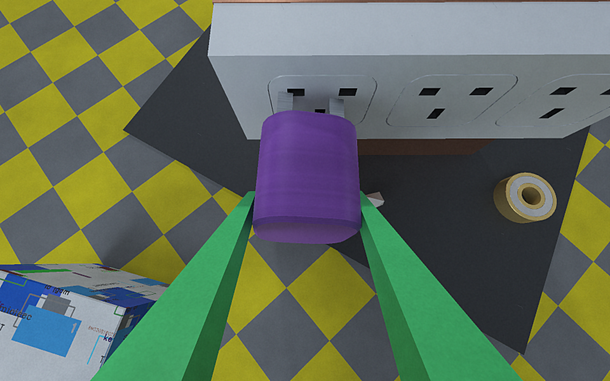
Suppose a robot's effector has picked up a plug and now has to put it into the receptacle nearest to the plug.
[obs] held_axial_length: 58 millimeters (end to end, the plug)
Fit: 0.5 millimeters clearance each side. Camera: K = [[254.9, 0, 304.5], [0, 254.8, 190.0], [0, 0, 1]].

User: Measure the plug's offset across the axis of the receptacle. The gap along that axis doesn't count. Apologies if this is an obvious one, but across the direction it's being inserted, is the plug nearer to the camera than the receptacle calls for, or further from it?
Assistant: further
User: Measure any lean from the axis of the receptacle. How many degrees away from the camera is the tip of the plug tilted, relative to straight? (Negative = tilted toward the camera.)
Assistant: 6°
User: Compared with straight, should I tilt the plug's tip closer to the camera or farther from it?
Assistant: Closer to the camera.
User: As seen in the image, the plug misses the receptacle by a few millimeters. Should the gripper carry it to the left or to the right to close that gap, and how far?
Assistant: To the right, 6.2 mm
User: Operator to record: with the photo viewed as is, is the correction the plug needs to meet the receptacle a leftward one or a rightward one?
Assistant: Rightward
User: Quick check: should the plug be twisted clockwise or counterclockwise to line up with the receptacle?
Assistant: counterclockwise
